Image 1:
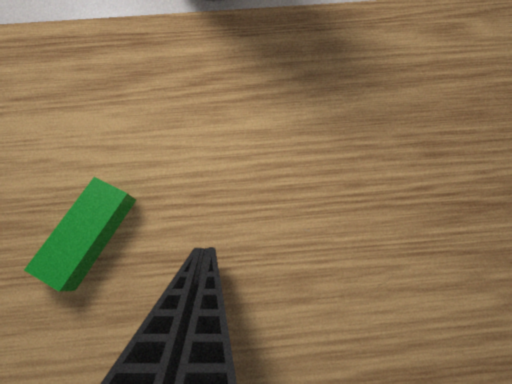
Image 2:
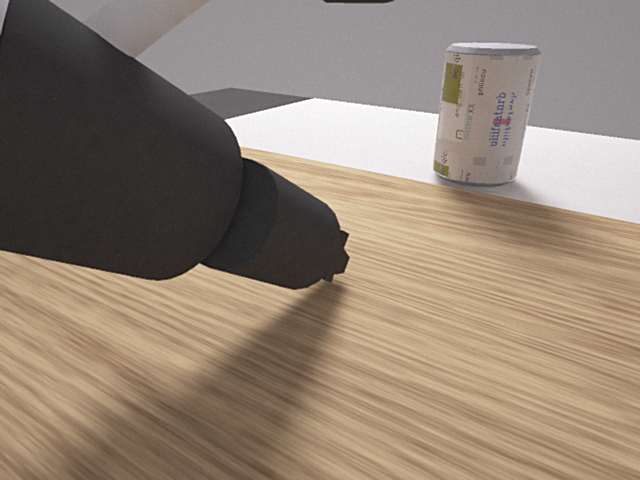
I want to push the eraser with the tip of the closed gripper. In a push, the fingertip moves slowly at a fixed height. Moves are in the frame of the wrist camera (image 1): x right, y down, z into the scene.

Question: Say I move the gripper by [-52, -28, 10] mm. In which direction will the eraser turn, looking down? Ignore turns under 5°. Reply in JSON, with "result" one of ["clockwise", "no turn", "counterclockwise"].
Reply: {"result": "counterclockwise"}
